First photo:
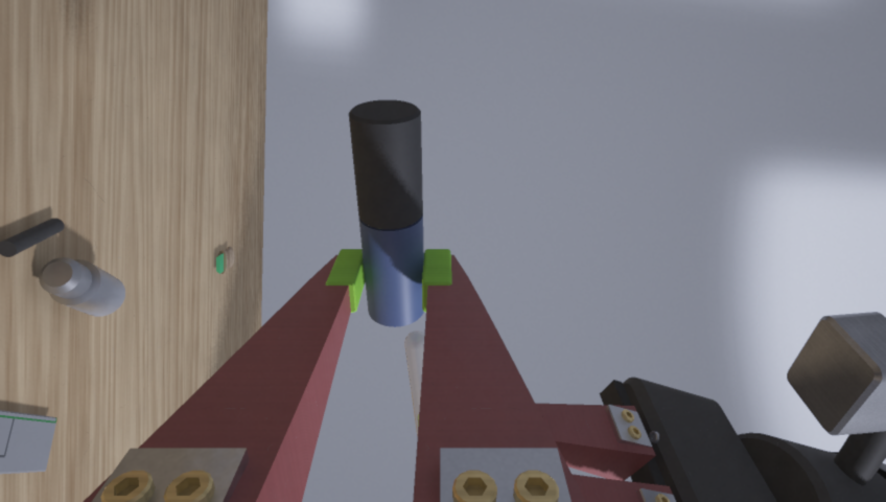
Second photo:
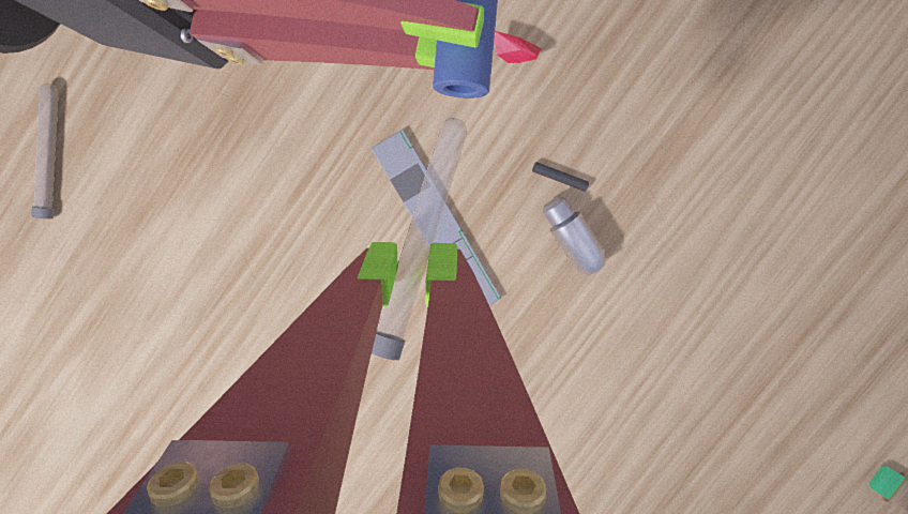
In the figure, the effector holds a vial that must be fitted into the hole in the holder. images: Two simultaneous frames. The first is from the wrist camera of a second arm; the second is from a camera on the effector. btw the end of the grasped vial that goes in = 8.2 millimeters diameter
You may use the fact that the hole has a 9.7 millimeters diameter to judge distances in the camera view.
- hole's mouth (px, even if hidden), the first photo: [396, 308]
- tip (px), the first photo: [415, 332]
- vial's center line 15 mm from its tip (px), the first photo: [420, 371]
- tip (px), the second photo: [457, 118]
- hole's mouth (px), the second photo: [460, 90]
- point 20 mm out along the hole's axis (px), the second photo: [455, 155]
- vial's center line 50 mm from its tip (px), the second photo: [407, 278]
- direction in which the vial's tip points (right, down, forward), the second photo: [0.30, -0.95, 0.05]
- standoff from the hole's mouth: 10.1 mm
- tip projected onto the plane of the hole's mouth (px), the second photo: [460, 84]
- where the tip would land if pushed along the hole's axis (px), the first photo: [414, 308]
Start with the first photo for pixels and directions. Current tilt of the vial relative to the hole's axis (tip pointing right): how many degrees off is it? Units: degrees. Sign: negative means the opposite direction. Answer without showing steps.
-4.3
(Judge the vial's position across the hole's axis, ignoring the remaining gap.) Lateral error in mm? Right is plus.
5.7 mm
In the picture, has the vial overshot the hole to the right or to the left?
It has overshot to the right.
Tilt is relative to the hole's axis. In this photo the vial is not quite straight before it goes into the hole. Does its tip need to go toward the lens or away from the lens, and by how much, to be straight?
Toward the lens, 12.1°
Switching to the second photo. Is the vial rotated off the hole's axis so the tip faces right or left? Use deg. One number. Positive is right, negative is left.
12.1
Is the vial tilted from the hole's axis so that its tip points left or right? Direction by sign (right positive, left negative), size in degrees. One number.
12.1
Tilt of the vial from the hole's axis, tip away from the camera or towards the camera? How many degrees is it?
away, 4.3°
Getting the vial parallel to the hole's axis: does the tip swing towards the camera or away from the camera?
towards
